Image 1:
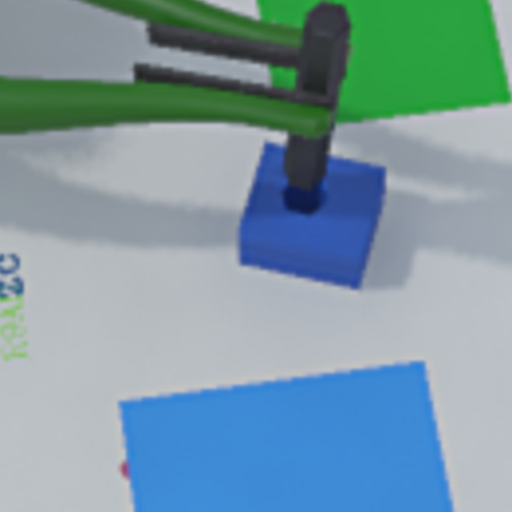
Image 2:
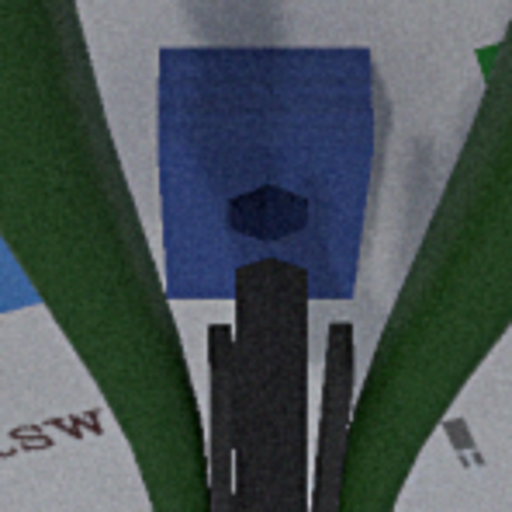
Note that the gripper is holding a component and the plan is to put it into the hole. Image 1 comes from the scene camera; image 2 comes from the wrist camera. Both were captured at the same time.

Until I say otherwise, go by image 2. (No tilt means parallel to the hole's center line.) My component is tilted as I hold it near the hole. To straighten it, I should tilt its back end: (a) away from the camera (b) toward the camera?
b
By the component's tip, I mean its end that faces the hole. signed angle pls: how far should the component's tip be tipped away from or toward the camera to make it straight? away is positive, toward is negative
+5°
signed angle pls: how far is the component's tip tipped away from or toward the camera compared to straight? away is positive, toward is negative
-5°
